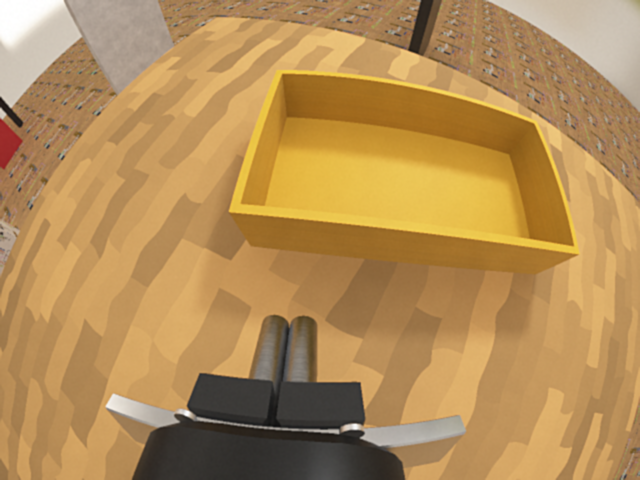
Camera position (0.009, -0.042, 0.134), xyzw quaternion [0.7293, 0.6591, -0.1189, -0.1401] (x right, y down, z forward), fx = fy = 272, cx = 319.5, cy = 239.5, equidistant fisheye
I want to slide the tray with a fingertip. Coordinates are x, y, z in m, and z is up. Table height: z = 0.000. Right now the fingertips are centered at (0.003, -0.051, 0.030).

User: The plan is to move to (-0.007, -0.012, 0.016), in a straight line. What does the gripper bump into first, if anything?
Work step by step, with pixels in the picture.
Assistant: Path of the gripper's tip: (290, 326) to (380, 296)
Height above the table: 0.030 m to 0.016 m
Nothing is in the way.
Answer: Nothing

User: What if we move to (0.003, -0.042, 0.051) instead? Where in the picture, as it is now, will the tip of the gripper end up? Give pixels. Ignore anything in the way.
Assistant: (312, 321)

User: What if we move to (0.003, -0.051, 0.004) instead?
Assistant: (295, 329)

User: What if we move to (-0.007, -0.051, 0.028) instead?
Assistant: (288, 301)

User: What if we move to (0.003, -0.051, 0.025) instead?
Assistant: (291, 327)

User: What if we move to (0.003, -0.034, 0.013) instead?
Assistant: (333, 325)

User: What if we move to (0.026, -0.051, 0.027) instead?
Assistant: (296, 384)
